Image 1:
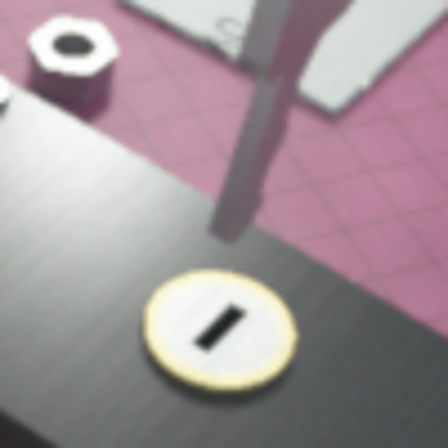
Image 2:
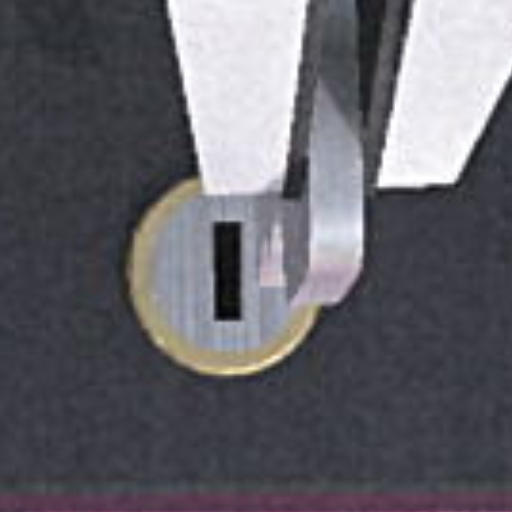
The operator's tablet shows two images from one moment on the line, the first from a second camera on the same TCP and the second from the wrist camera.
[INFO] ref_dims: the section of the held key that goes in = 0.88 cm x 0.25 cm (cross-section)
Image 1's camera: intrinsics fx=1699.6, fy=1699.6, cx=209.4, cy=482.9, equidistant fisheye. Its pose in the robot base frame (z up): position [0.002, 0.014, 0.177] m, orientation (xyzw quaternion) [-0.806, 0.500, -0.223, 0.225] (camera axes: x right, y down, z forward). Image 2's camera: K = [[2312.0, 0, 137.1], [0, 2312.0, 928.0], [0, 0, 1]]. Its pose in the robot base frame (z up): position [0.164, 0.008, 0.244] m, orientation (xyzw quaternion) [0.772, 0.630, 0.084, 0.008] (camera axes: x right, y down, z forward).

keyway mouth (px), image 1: (220, 327)
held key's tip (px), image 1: (230, 233)
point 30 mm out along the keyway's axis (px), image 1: (258, 147)
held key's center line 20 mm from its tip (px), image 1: (272, 112)
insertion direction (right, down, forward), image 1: [-0.14, 0.59, 0.80]
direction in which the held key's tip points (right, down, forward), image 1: [-0.21, 0.53, 0.82]
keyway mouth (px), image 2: (227, 271)
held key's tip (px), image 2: (269, 240)
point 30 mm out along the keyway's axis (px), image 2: (285, 212)
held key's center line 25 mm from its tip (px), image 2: (294, 182)
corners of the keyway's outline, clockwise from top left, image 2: (212, 221), (242, 221), (243, 321), (213, 321)
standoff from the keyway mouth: 15.9 mm
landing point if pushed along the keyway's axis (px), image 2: (239, 270)
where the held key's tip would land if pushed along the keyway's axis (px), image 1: (211, 324)
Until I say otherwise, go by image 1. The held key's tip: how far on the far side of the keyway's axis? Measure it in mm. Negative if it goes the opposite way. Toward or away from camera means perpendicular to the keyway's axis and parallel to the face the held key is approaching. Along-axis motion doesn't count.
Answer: 0.3
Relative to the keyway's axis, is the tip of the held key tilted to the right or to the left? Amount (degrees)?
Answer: 5 deg left
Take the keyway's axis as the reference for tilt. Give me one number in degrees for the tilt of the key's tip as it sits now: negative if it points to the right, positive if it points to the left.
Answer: +5°
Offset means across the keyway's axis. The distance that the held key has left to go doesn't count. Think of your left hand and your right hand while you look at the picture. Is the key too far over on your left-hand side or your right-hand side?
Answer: It's too far over on the left-hand side.
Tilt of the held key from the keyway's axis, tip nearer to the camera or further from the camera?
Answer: further
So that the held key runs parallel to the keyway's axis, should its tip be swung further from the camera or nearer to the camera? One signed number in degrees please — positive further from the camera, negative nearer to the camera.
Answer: -3
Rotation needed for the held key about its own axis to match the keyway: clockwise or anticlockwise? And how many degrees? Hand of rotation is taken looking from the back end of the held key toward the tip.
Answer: 2 deg clockwise
